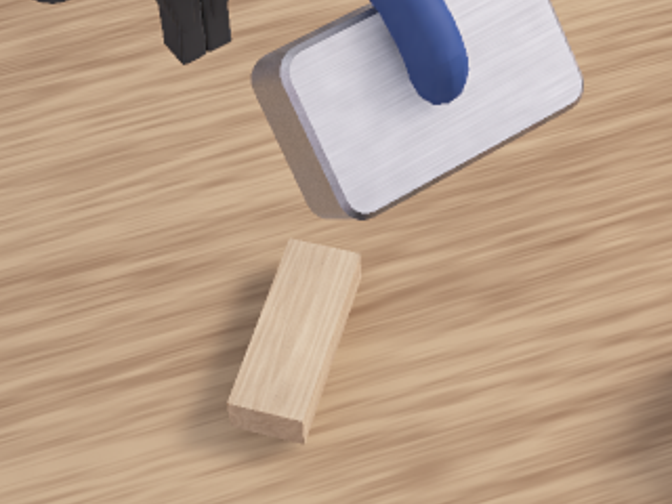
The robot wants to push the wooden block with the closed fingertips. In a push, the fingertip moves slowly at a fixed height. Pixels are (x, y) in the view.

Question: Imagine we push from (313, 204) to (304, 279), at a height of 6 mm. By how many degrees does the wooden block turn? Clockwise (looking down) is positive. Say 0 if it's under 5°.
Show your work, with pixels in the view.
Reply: In the view, it goes mostly down.
The center of mass is at (296, 338). Projected to the push's height, it's at (297, 342).
The push's line passes through the center of mass.
Pushing down, through the center of mass, slides it with almost no turn.
Answer: 0
